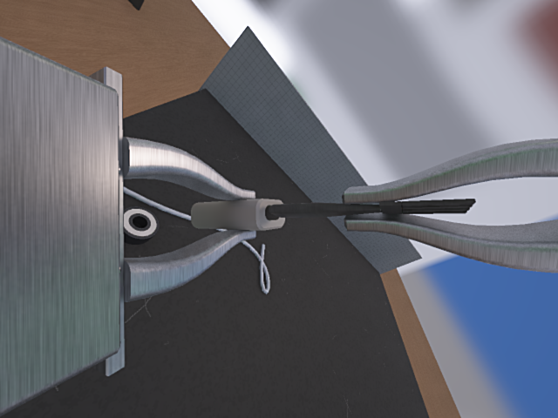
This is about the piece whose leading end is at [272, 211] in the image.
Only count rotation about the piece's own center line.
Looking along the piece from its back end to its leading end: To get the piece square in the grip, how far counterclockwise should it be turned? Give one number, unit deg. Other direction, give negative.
+31
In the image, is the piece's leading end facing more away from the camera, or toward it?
Away
